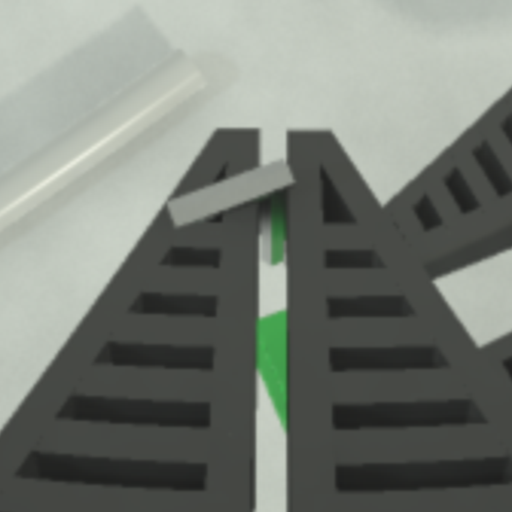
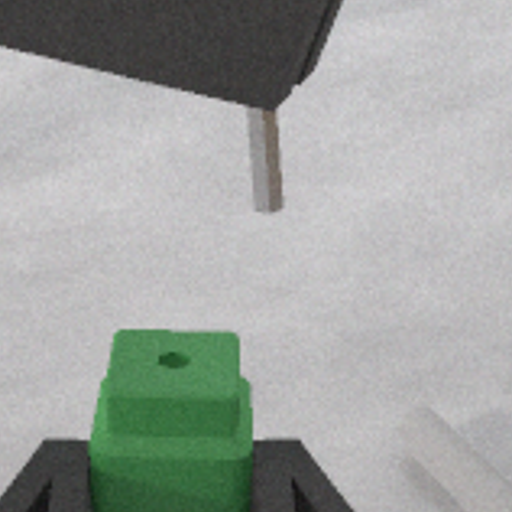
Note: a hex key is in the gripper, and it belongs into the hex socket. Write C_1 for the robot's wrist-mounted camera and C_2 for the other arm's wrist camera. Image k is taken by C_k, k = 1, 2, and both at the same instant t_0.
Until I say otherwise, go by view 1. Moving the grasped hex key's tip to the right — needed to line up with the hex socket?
Yes

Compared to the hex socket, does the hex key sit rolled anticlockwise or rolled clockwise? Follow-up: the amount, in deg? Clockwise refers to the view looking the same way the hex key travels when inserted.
Can't tell exactly from this view: somewhere between 2° clockwise and 27° anticlockwise. A closer look or another angle would help.

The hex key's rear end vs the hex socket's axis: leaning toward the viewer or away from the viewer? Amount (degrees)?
5° toward

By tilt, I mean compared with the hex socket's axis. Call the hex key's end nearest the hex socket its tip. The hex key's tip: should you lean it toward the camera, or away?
toward

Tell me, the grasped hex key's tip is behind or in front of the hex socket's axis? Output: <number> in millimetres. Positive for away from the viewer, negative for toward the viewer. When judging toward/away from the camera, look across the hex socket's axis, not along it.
8.3

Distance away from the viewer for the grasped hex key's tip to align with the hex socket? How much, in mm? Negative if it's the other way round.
-8.3

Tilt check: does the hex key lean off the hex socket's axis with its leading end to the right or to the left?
Left
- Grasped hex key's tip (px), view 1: [272, 254]
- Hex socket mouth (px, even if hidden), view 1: [318, 344]
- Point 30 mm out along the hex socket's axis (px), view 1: [313, 277]
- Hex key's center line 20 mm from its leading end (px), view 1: [273, 209]
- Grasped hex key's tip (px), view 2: [268, 208]
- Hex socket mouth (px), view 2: [174, 360]
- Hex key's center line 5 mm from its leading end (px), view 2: [265, 161]
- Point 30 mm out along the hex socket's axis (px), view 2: [176, 78]
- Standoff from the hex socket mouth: 16.2 mm
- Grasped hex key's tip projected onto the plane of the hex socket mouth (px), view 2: [263, 351]
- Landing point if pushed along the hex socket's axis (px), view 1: [279, 292]

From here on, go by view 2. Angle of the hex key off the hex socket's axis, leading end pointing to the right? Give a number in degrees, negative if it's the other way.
6
